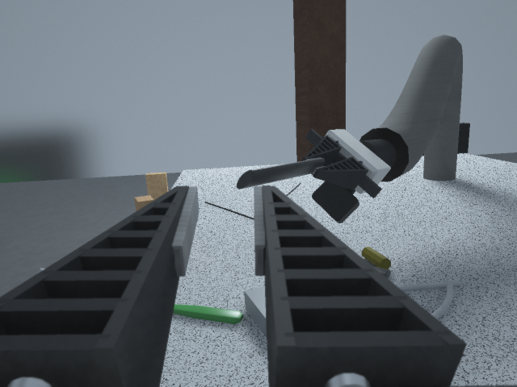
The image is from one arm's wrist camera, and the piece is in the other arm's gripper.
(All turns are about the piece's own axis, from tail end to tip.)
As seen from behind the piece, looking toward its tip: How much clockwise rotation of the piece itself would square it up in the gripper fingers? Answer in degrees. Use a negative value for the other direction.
+15.1
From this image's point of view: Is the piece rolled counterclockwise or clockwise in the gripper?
Clockwise
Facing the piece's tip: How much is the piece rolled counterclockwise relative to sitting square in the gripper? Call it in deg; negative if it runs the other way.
-15.1
